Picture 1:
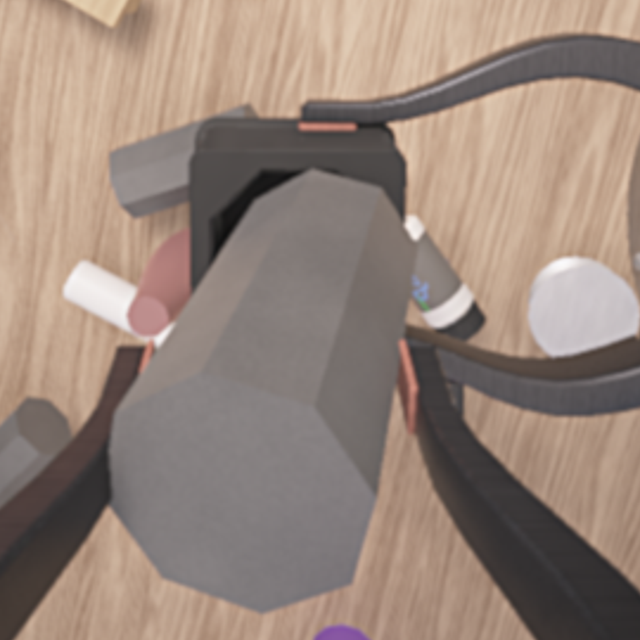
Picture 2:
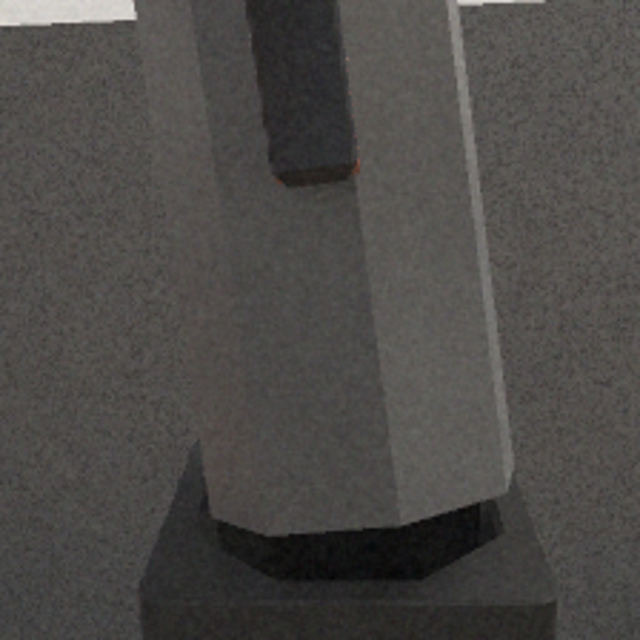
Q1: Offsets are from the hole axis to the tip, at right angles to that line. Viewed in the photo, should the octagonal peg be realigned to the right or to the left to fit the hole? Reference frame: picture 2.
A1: Left
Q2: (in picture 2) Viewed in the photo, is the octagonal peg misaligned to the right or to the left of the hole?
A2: Right
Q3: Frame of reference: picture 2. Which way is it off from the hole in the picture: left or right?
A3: Right
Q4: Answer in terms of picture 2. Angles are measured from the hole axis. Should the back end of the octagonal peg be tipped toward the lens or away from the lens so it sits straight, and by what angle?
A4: Toward the lens, 13.4°
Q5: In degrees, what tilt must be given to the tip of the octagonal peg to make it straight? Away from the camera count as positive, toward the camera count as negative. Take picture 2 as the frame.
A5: +13.4°
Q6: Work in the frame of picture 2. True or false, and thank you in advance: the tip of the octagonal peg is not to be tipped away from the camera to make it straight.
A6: False
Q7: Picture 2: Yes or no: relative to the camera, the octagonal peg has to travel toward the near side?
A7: No
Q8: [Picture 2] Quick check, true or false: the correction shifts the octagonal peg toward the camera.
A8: False
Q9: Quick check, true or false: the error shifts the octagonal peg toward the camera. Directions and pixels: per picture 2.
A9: True
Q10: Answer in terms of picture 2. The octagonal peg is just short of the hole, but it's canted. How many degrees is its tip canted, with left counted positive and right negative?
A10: -7.9°
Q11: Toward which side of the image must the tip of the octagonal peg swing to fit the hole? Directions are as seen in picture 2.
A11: Left
